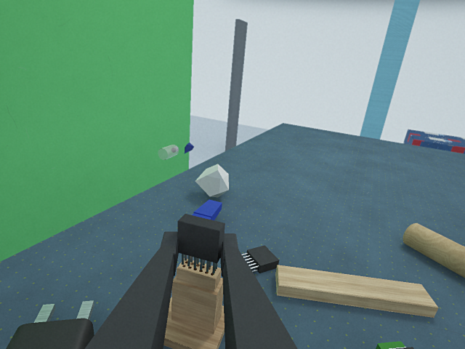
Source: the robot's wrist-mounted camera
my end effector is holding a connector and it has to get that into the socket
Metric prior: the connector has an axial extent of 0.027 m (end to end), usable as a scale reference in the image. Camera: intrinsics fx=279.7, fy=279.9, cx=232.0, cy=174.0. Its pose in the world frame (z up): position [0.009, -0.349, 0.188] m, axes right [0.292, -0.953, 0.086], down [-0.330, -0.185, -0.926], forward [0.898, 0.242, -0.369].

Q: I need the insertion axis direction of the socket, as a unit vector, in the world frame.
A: [0.00, 0.00, -1.00]

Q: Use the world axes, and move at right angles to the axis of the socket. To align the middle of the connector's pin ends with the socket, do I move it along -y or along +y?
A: +y

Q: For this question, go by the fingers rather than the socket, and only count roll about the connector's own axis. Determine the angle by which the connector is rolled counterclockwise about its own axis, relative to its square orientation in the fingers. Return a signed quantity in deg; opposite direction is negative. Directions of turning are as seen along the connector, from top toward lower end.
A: -21

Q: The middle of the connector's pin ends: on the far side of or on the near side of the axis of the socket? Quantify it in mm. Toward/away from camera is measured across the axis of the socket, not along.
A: near side, 11 mm

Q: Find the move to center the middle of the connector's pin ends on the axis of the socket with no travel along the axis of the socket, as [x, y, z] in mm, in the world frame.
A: [10.6, 4.1, 0.0]

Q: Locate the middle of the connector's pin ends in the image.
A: (199, 266)

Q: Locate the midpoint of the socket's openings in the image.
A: (199, 267)

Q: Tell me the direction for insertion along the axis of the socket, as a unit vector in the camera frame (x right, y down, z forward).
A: [-0.09, 0.93, 0.37]

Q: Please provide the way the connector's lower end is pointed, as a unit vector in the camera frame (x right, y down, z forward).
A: [-0.09, 0.93, 0.36]

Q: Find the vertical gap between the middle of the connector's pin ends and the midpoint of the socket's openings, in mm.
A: 11 mm

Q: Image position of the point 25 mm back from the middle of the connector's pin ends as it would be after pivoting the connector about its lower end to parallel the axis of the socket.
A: (201, 225)

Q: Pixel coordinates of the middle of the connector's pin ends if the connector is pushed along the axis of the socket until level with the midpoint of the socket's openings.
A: (198, 282)

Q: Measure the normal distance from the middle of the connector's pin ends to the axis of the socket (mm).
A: 11 mm
